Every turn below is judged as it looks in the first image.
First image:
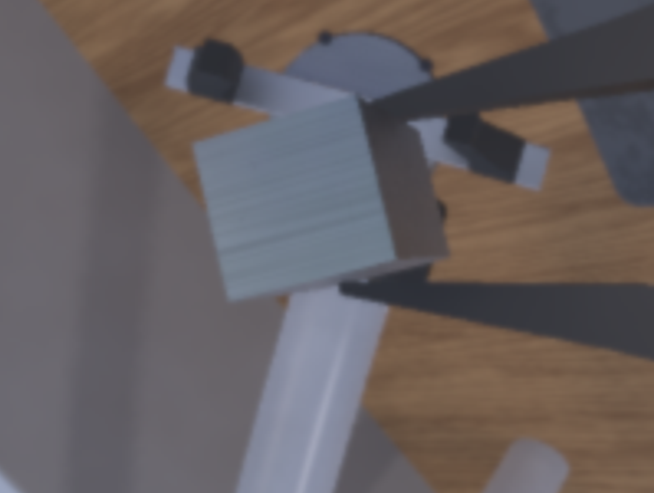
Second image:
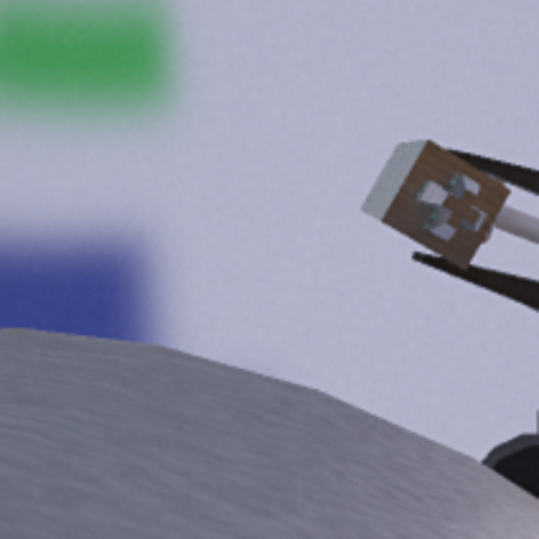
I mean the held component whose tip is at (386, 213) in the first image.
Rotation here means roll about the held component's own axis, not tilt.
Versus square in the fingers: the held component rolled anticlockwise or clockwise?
anticlockwise
